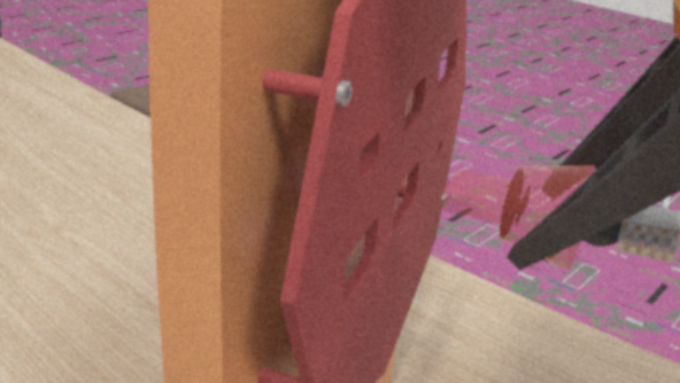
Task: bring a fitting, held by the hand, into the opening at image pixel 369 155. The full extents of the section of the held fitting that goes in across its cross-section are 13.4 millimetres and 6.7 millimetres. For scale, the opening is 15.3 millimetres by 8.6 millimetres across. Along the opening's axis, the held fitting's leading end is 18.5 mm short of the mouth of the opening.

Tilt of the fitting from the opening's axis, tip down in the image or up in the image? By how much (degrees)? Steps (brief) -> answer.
Tip at (450, 189)
50 mm back along its center line: (632, 227)
If it were straight, that would be at (633, 223)
The difference has a component of 4.8 px down in the image
At about 3.87 px/mm, that's 4.8 / 3.87 = 1.2 mm
Its rear end leans asin(1.2 / 50) = 1° that way, so its tip points up in the image
Answer: 1° up
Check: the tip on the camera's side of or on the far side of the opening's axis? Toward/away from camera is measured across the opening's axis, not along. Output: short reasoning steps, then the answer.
Tip at (450, 189), opening at (369, 155)
Gap along the axis ≈ 18.5 mm
Pushed straight in, it lands at (385, 176)
Its miss has a component of 20.0 px away from the camera
Scale that way ≈ 0.98 px/mm
Offset = 20.0 / 0.98 = 20.4 mm
Answer: Far side
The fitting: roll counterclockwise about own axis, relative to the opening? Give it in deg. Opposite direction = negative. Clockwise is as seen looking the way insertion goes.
7
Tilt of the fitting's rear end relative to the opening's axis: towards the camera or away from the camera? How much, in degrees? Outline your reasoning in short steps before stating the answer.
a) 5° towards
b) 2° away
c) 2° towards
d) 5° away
If it were straight, the fitting would be seen about 80° from end-on
It's seen about 75° from end-on
Its rear end leans 80 - 75 = 5° towards the camera, so its tip points away from the camera
Answer: a
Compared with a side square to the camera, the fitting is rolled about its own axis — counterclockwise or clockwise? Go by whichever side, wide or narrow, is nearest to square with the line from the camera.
Counterclockwise
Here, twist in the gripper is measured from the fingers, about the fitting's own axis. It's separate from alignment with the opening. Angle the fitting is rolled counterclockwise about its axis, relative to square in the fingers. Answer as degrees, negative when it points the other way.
0
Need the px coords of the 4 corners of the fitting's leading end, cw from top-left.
(458, 168), (457, 187), (441, 210), (442, 191)
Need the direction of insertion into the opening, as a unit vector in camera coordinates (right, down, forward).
[-0.93, -0.15, 0.34]
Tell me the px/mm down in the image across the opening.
4.0
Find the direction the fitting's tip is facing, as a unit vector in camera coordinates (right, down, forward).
[-0.89, -0.15, 0.44]
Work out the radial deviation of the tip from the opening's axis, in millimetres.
21.0
